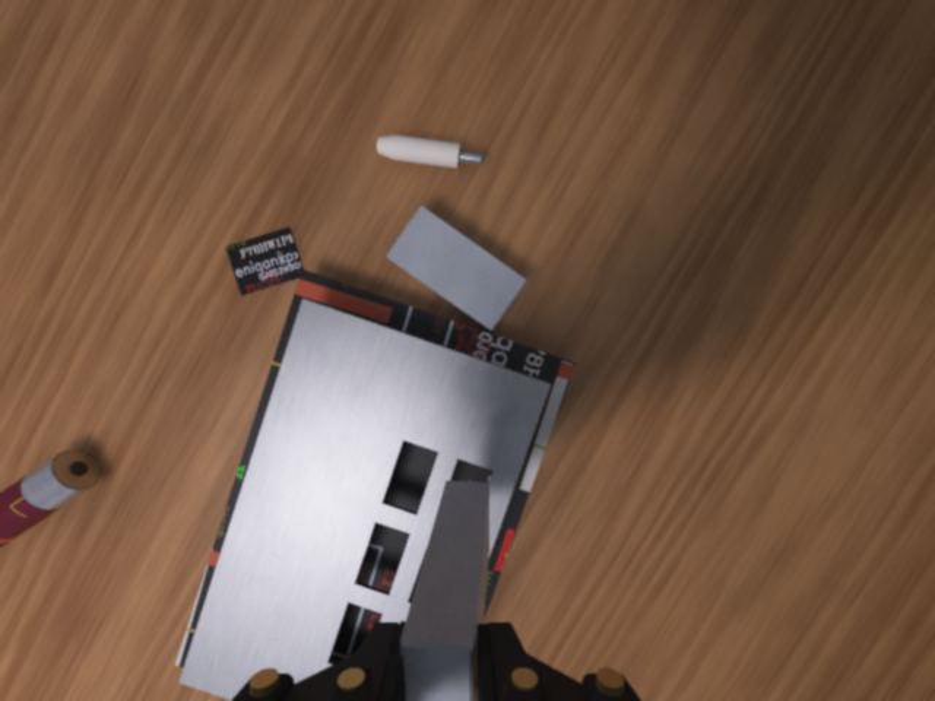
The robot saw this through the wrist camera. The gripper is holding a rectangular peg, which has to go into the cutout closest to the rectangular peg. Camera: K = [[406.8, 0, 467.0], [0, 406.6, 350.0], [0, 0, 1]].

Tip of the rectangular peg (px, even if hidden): [468, 516]
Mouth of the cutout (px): [464, 496]
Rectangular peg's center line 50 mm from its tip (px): [443, 662]
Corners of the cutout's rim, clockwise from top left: [457, 458], [493, 470], [470, 533], [435, 521]
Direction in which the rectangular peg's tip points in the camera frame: [0.11, -0.25, 0.96]
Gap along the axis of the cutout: 30 mm
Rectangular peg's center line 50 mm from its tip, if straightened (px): [466, 621]
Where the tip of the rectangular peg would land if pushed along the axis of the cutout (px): [468, 483]
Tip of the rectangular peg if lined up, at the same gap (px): [462, 532]

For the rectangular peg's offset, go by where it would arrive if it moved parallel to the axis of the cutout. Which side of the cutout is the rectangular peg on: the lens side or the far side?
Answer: the lens side

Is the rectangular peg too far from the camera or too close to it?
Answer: Too close to the camera, by 6 mm.

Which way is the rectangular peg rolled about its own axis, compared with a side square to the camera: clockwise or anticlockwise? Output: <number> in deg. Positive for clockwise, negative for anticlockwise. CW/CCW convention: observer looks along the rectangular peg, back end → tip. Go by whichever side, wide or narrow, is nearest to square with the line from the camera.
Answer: -8

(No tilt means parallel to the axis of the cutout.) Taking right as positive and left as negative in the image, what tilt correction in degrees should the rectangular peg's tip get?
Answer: -5°

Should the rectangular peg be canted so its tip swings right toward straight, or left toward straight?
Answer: Left

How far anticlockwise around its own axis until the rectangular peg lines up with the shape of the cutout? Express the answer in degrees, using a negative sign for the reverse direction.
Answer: -18

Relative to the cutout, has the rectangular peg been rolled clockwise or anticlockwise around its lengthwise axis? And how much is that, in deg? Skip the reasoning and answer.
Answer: Anticlockwise, 18°

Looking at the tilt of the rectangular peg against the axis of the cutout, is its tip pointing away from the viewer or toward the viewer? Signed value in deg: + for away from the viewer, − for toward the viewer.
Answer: -12

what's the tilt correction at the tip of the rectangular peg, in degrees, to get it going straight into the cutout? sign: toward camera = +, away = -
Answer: -12°
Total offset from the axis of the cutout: 6 mm
